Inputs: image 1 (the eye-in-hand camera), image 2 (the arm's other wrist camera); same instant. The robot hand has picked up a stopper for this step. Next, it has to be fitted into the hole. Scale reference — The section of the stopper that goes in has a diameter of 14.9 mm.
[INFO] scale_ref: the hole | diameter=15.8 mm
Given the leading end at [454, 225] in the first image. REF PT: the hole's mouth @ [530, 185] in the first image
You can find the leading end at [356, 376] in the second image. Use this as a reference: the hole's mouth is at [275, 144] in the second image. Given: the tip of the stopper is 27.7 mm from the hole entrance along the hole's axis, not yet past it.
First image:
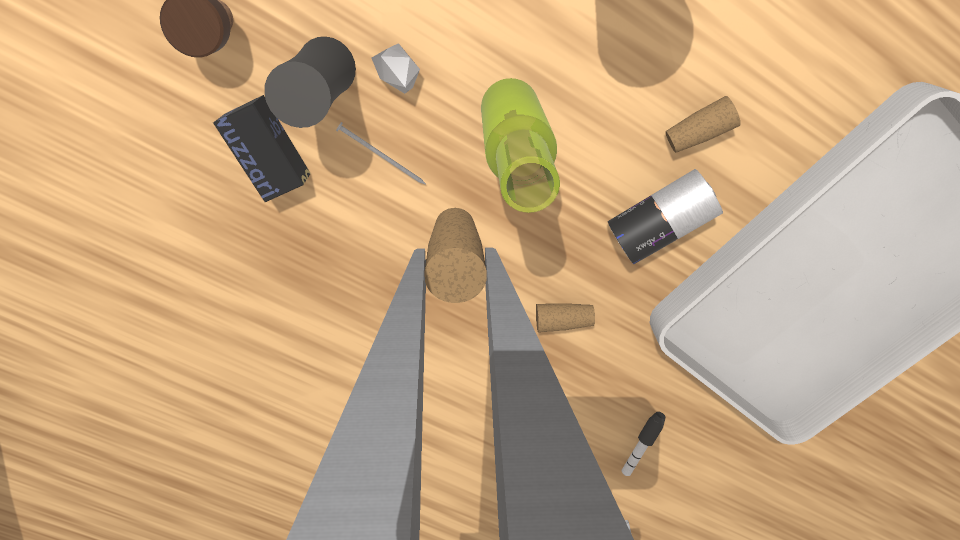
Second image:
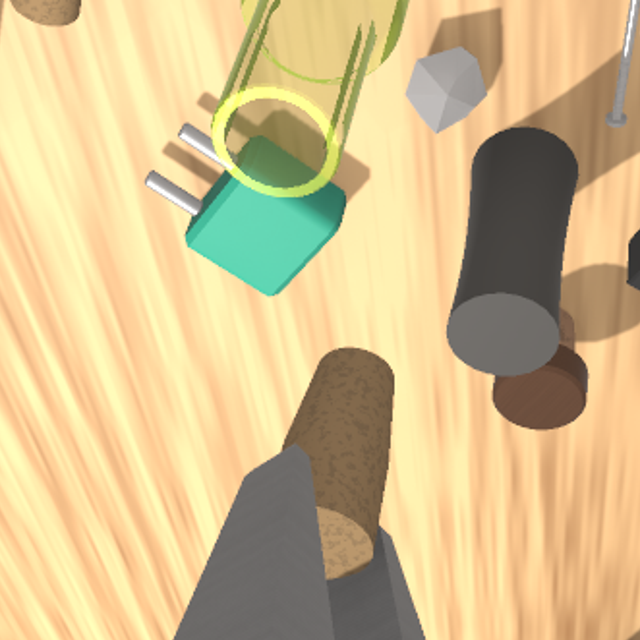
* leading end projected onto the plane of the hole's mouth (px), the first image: [455, 192]
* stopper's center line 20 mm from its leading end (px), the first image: [455, 256]
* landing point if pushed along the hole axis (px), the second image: [384, 252]
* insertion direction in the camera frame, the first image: [-0.02, -0.47, 0.88]
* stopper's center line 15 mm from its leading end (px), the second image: [336, 451]
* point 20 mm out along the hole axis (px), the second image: [246, 230]
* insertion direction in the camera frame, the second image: [0.16, -0.79, 0.60]
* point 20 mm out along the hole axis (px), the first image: [536, 208]
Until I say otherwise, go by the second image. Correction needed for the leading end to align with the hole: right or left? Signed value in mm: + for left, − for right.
+21
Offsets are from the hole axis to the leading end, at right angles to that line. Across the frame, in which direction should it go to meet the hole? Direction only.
left
